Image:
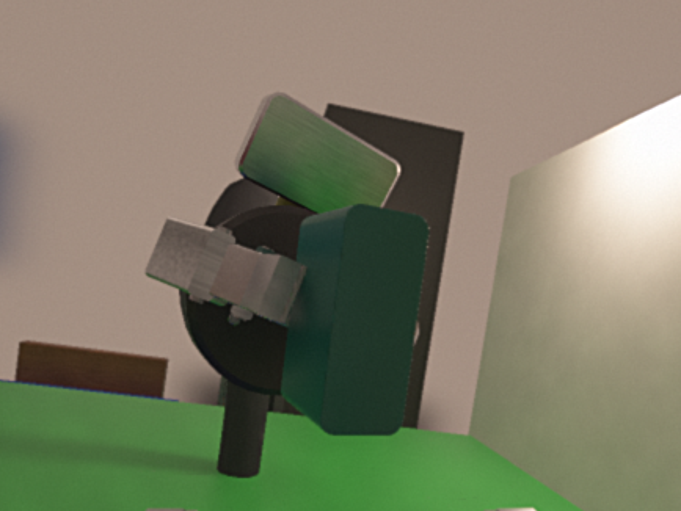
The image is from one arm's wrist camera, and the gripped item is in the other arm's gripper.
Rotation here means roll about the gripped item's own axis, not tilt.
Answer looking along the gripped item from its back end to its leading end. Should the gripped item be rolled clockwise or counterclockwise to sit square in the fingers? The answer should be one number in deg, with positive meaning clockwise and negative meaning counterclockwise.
-16
